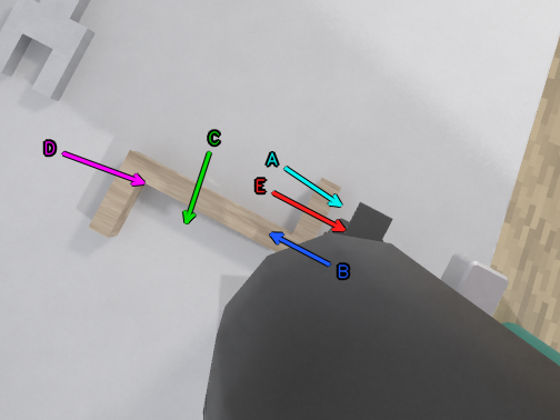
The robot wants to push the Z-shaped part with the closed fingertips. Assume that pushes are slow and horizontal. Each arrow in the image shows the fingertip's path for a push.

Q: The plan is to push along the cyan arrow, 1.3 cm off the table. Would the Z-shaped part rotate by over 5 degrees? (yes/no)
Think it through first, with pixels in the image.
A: The push goes from (286, 168) to (339, 204).
In the image, it goes mostly right.
The center of mass is at (217, 206).
The push's line passes above the center of mass.
Pushing right, above the center of mass, turns it clockwise.
Answer: yes
